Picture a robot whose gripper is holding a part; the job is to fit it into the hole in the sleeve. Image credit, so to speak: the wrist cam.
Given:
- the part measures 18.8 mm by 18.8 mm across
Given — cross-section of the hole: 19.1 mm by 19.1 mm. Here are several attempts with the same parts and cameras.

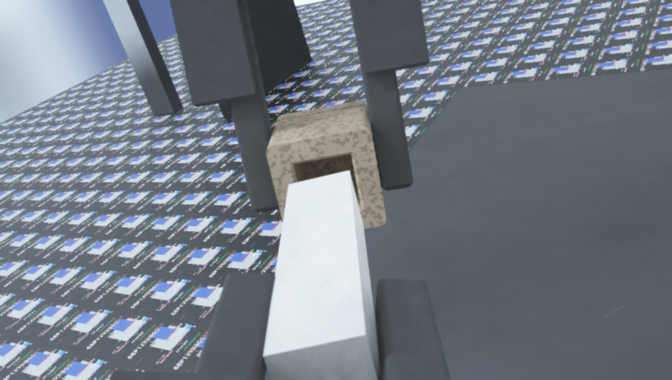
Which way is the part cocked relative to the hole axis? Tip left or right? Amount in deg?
1° left
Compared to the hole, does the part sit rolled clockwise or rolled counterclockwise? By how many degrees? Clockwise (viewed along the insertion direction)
3° counterclockwise
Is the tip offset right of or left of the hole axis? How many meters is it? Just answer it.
0.000 m
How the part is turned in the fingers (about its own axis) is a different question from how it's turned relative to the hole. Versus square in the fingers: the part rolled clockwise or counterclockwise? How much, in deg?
16° counterclockwise
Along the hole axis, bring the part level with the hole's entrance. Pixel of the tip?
(327, 187)
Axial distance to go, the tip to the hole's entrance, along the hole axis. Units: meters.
0.015 m

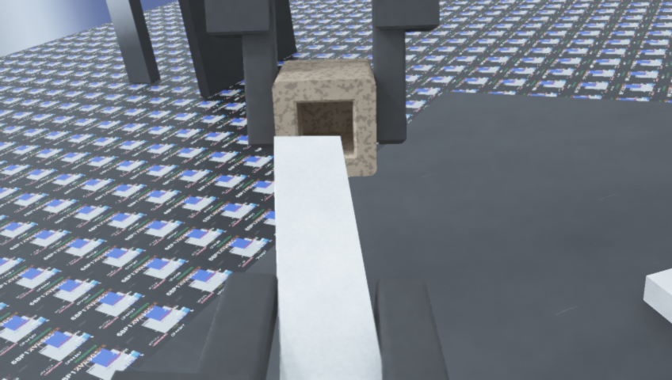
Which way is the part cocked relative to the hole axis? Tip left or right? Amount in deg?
8° left
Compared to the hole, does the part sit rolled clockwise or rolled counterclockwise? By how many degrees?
4° clockwise
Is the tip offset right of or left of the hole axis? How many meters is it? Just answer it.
0.005 m left
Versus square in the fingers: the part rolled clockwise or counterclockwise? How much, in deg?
1° clockwise
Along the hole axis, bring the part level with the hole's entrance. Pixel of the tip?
(311, 131)
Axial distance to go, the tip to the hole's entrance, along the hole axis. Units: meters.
0.031 m

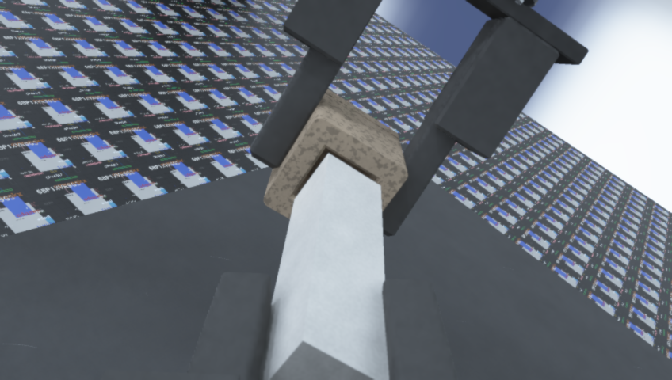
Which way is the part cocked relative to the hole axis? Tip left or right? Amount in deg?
2° right
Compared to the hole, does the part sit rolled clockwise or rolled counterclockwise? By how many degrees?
1° clockwise
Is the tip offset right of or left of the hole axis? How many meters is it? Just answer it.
0.001 m right
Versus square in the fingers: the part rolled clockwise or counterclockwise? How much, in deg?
31° clockwise
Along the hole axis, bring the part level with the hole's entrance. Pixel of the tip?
(337, 183)
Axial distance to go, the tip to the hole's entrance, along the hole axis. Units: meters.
0.007 m

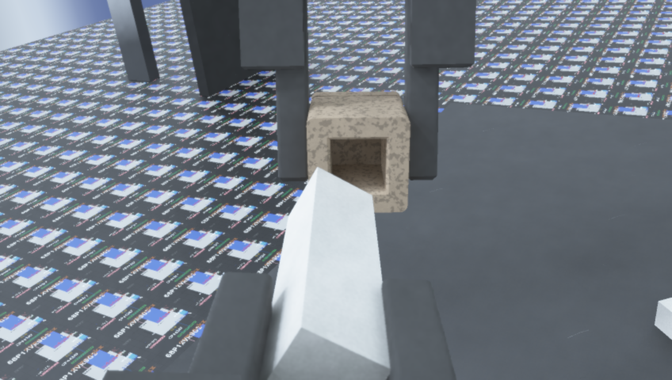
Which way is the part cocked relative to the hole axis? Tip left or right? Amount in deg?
0°
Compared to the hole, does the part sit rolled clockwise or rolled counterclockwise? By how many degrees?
30° clockwise
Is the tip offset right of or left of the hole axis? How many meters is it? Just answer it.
0.009 m left
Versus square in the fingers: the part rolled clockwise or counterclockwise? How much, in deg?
27° clockwise
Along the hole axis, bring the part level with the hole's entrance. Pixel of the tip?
(331, 177)
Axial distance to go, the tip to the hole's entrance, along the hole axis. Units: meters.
0.025 m
